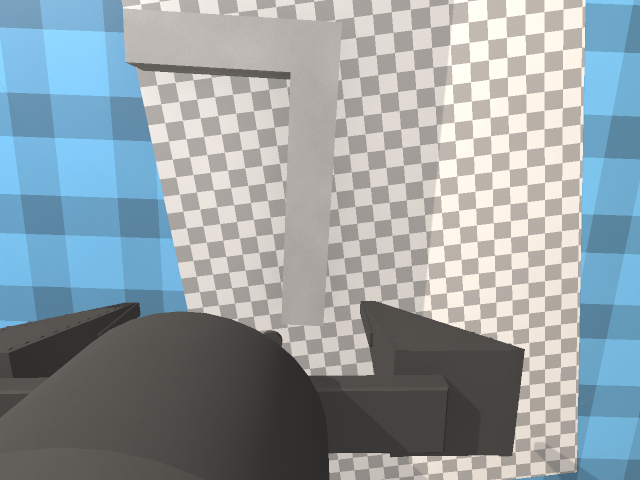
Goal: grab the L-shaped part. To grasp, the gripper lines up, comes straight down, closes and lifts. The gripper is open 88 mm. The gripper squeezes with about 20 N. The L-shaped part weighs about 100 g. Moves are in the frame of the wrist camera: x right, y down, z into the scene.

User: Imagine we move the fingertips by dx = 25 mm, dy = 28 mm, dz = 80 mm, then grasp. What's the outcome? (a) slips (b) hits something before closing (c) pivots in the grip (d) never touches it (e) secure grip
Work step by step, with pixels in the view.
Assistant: Open fingertips: (242, 331) and (386, 330)
Their height above the table: 6 mm
Way in: clear.
Between the pads: nothing. They close 7 mm to the side of it.
Answer: d

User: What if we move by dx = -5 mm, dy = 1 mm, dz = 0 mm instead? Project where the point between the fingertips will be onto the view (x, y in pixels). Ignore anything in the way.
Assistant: (237, 310)

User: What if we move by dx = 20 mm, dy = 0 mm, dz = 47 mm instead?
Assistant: (304, 291)
